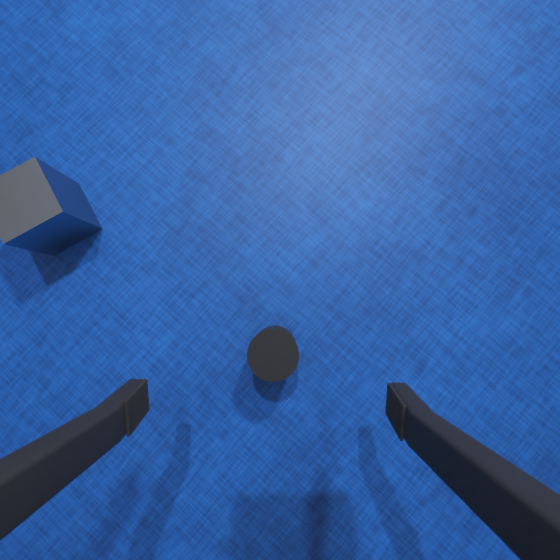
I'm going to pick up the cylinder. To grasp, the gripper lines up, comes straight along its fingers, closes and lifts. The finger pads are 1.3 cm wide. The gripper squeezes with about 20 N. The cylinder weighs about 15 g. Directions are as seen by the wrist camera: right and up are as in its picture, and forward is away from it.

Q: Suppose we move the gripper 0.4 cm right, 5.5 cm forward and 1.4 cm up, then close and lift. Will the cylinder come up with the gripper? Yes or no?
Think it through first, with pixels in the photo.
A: Open fingertips: [197, 334] and [359, 336]
Their height above the table: 0.9 cm
Way in: clear.
The fingers overlap it by 2.4 cm from their tips.
Width at the pads: 2.5 cm
Once gripped, the pads press on it head-on.
Weight: about 15 g
Center of mass: [274, 350]
The pads can hold that.
Answer: Yes
